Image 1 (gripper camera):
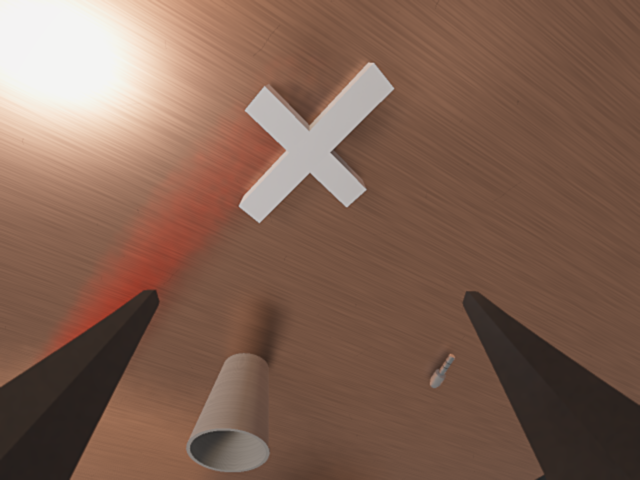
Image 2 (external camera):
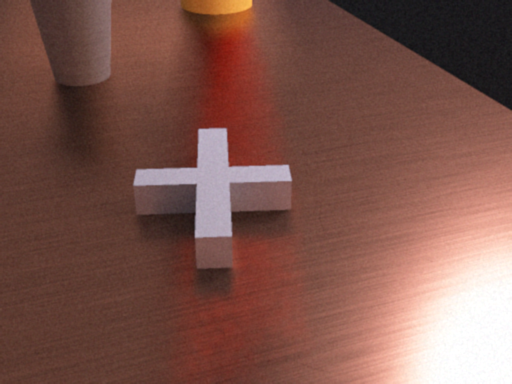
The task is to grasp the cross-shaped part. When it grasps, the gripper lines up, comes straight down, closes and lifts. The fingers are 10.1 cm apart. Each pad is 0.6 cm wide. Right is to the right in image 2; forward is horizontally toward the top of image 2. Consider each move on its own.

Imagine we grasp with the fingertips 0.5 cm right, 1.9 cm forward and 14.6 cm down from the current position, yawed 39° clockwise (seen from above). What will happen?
It's held firmly, and lifts cleanly.

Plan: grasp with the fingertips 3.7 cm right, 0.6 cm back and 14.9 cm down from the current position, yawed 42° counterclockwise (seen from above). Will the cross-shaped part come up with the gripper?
Yes

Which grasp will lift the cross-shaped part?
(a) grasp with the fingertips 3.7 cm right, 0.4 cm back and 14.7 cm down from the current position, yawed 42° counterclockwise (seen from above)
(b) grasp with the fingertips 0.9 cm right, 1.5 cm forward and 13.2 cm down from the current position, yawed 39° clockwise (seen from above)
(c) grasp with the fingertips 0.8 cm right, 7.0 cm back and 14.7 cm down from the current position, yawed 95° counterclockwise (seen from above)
(a)

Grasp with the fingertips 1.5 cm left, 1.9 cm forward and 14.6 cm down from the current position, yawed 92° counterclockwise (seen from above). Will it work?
No.

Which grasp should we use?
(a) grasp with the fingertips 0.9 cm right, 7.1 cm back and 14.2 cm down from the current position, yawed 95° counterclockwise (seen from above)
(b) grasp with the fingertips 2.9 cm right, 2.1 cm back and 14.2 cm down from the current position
(b)

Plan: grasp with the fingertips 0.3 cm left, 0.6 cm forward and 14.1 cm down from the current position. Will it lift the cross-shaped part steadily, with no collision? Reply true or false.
true

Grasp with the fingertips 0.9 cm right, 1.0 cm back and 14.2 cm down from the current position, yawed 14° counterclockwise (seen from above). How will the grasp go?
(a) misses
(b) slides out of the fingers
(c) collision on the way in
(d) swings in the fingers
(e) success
e

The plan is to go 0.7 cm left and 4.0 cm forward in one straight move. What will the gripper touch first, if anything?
Nothing
